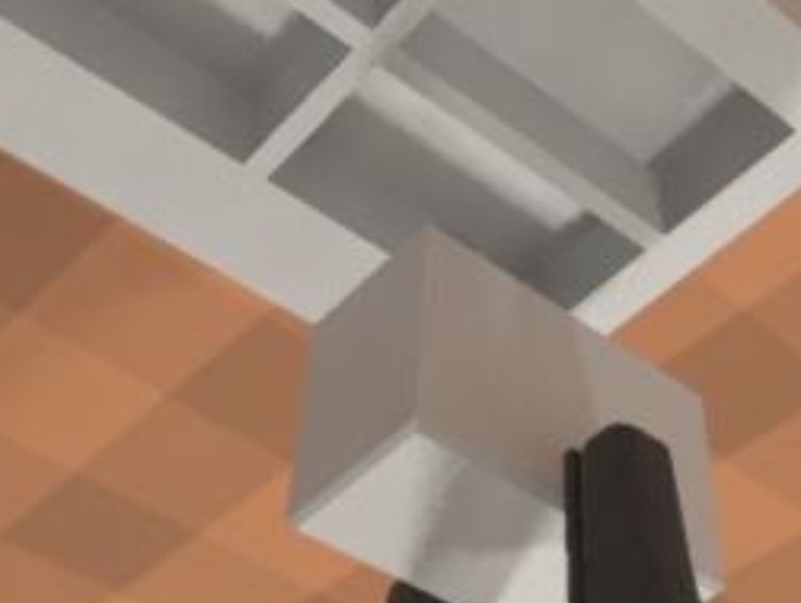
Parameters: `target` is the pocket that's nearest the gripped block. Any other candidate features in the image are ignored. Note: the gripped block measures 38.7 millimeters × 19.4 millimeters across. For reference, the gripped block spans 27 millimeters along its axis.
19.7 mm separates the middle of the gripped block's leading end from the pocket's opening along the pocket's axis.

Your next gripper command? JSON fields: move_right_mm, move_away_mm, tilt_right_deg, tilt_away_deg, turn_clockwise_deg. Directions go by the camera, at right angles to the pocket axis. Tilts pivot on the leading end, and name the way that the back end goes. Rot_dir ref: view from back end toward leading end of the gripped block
{"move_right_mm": -5.9, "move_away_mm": -3.1, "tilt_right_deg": 0, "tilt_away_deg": 0, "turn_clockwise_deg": 0}
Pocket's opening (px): [461, 215]
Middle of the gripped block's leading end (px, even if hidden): [512, 358]
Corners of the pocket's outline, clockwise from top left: [377, 65], [647, 250], [531, 342], [265, 179]
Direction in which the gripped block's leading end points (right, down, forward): [-0.03, -0.71, 0.70]
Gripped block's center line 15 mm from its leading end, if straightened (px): [512, 466]
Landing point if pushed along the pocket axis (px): [511, 236]
